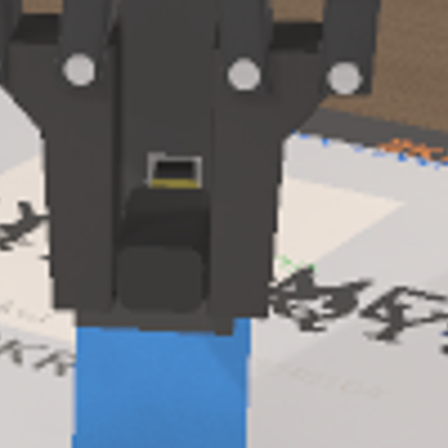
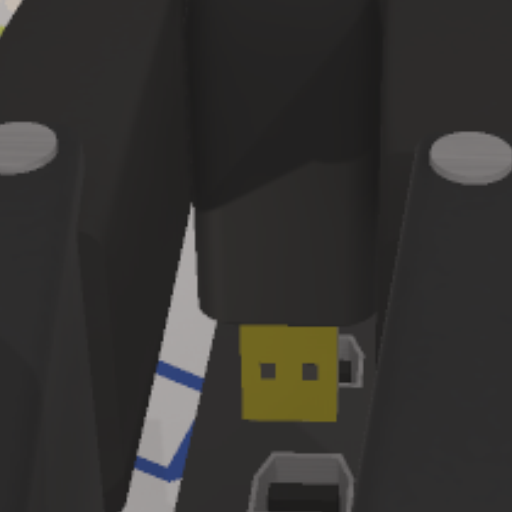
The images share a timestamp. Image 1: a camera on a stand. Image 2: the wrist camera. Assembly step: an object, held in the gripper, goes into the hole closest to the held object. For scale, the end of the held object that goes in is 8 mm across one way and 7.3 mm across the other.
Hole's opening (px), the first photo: [174, 180]
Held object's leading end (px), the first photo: [175, 200]
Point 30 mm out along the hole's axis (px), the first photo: [167, 240]
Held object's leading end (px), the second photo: [292, 394]
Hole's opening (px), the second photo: [303, 484]
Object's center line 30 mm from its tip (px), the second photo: [287, 100]
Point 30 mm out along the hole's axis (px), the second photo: [292, 201]
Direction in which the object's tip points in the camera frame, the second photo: [-0.02, 0.86, 0.50]
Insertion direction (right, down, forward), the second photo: [0.01, 0.89, 0.46]
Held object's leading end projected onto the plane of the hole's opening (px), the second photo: [296, 483]
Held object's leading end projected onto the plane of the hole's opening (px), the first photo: [177, 180]
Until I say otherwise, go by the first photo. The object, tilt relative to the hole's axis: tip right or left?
Right
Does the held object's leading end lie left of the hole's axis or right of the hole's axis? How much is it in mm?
Right, 1 mm
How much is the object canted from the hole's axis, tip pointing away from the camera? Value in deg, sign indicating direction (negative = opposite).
3
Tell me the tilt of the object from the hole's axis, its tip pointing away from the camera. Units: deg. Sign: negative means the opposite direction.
3
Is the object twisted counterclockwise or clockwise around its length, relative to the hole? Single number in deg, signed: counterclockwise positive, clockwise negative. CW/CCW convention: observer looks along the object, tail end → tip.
1
